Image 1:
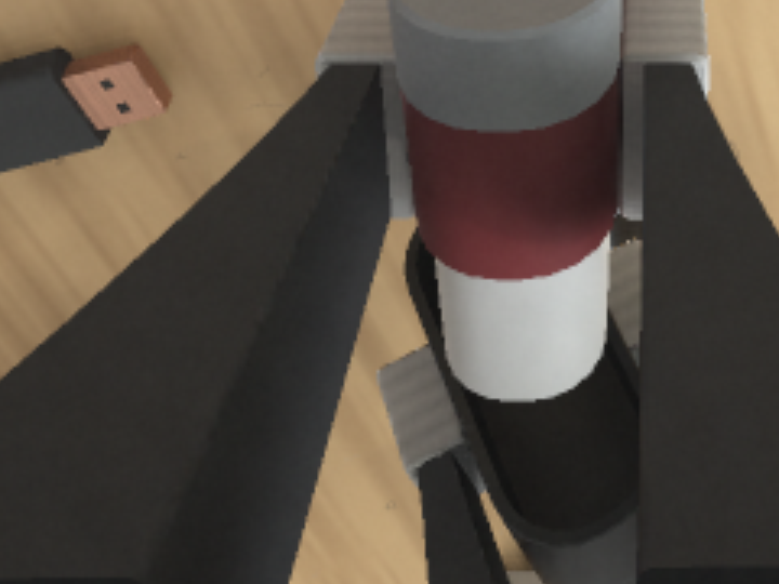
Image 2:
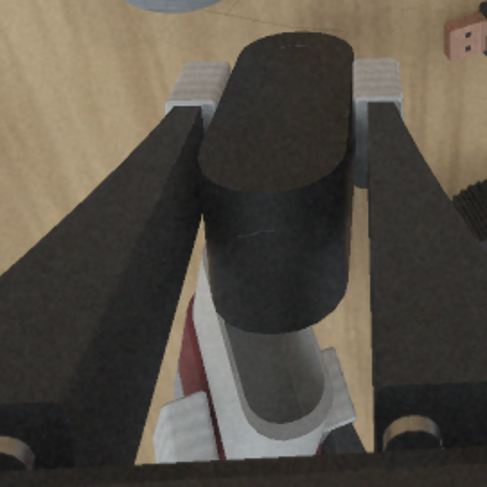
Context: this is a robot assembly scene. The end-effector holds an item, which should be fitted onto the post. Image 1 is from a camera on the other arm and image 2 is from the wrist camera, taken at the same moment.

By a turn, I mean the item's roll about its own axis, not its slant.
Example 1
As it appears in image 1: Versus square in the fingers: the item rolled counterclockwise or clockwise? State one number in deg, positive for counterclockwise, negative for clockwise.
2

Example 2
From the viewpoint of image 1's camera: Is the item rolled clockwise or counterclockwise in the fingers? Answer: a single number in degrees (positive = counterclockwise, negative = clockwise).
2

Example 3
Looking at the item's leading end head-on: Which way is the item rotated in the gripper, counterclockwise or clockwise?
Counterclockwise

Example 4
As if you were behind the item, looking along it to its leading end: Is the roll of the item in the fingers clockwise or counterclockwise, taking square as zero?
Clockwise
